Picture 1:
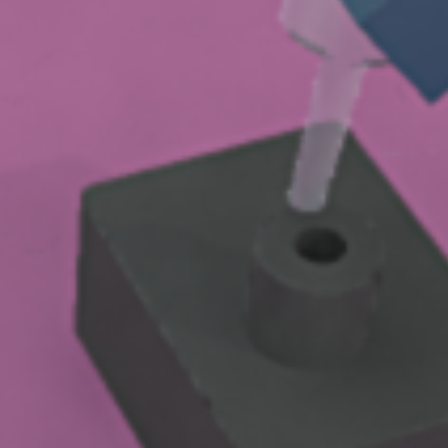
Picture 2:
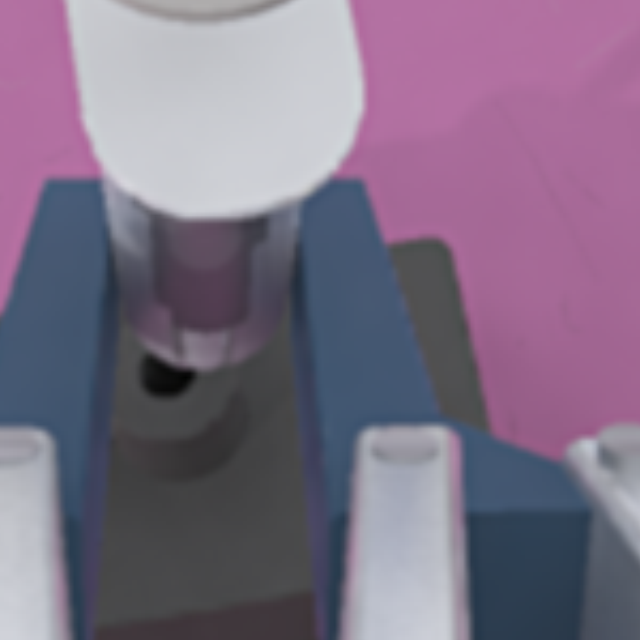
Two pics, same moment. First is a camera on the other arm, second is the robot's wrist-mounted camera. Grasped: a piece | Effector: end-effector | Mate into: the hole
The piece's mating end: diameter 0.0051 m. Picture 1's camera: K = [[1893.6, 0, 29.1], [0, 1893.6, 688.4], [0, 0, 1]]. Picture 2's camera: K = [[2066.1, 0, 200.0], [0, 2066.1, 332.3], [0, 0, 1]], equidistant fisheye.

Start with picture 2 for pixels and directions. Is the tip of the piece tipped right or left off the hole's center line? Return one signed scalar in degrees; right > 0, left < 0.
-3
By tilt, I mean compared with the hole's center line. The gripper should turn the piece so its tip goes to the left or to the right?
So the tip goes to the right.
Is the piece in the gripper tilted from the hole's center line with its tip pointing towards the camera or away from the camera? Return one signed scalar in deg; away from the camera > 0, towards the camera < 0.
9
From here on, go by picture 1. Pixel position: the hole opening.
(320, 245)
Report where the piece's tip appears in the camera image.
(305, 201)
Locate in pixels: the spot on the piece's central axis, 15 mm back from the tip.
(335, 90)
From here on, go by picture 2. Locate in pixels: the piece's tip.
(204, 351)
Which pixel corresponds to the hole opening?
(166, 371)
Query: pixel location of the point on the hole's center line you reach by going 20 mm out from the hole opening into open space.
(144, 293)
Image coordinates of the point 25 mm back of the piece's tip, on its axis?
(204, 279)
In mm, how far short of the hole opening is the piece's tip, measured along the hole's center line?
3.1 mm
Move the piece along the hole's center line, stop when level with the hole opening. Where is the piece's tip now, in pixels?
(207, 362)
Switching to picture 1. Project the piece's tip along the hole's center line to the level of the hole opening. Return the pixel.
(301, 222)
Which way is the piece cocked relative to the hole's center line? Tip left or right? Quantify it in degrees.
5° left
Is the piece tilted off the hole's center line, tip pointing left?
yes
